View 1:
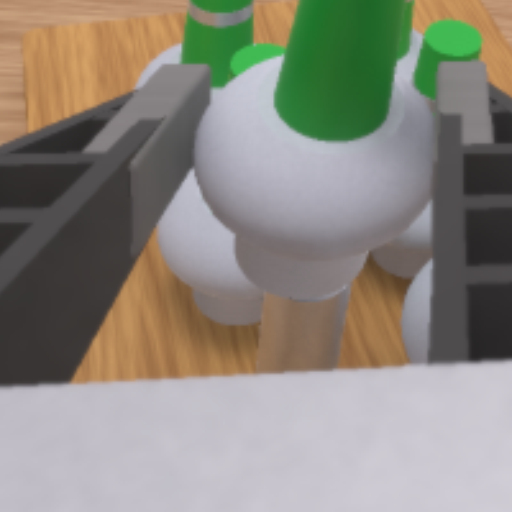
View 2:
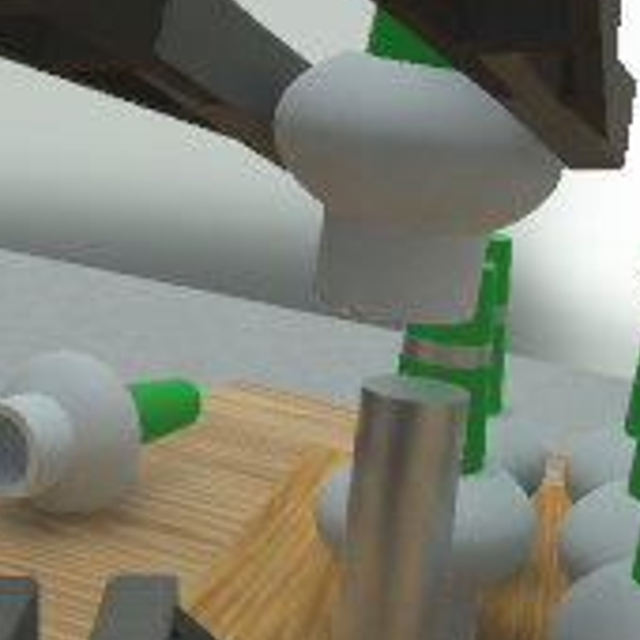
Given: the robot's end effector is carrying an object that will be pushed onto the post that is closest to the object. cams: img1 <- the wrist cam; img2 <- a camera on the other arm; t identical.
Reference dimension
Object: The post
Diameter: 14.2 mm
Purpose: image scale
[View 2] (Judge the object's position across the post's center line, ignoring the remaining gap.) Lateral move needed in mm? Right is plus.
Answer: 4.1 mm
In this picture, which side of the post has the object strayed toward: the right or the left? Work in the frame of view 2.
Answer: It has strayed toward the left.
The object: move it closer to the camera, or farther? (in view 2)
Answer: Farther
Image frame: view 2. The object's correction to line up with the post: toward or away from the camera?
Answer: Away
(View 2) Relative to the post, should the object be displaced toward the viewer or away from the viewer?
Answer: Away from the viewer
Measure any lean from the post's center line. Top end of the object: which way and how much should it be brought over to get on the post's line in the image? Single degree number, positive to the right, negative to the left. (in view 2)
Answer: -2°
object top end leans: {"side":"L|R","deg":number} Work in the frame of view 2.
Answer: {"side":"R","deg":2}
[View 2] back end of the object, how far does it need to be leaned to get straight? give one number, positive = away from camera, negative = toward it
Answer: +2°
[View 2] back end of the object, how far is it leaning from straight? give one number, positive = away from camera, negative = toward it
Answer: -2°
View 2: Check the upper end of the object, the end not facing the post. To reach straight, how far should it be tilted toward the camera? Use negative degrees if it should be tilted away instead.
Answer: -2°
